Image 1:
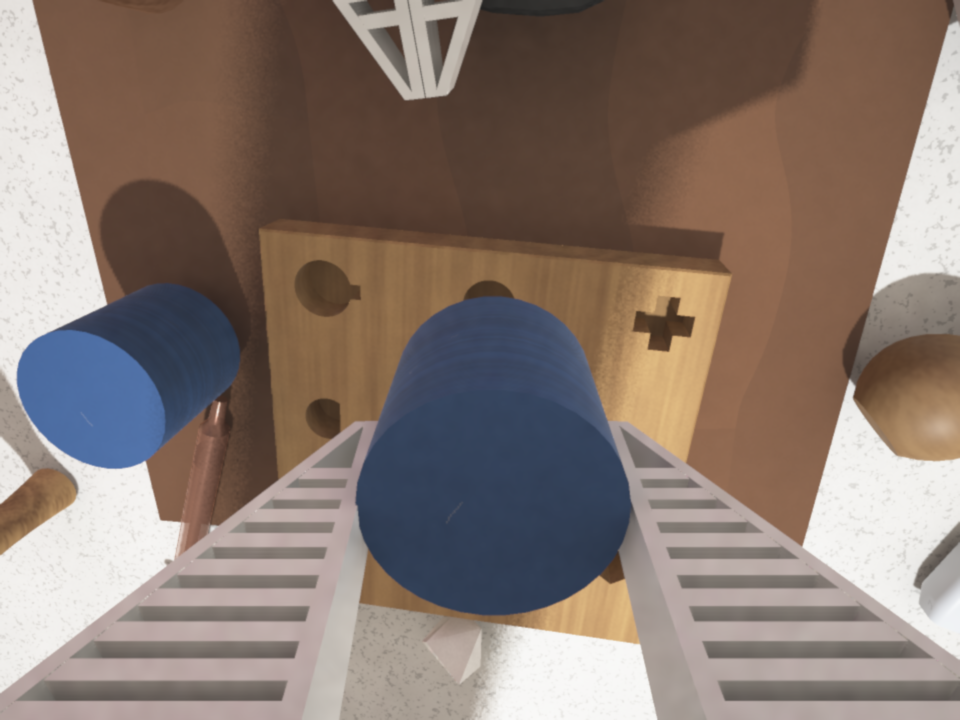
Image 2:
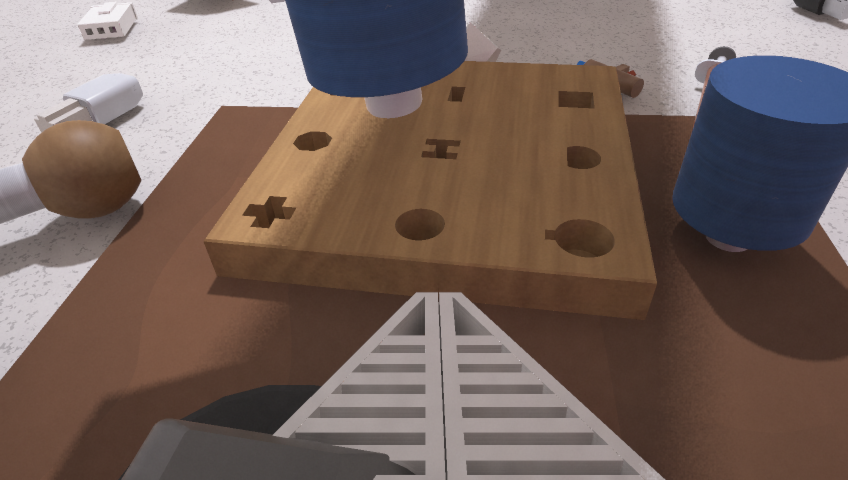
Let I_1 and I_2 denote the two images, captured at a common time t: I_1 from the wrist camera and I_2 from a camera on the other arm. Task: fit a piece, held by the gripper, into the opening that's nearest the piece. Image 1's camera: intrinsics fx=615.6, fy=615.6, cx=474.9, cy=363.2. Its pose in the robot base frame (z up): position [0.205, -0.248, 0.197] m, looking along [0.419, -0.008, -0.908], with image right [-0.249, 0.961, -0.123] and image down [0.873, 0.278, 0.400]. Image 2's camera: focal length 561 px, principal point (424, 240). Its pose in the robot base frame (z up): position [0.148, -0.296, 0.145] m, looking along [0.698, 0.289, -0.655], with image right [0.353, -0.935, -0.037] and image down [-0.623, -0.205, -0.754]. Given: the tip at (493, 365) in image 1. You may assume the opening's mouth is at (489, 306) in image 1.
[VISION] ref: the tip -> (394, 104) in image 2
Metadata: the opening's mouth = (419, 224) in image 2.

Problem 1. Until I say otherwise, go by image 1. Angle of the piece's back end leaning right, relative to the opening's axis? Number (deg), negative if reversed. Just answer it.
+5
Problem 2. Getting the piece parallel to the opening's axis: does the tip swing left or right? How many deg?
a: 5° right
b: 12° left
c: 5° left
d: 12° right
a
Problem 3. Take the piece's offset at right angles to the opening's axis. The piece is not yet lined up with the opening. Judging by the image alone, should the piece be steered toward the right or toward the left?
Toward the left
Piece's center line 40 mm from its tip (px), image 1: (492, 479)
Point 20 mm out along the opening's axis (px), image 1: (479, 334)
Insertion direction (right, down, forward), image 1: [0.12, -0.40, 0.91]
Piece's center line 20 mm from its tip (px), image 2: (379, 18)
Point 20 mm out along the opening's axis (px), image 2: (416, 161)
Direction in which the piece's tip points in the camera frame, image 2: [0.13, 0.76, 0.64]
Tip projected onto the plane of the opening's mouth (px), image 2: (403, 221)
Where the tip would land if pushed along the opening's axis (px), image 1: (506, 309)
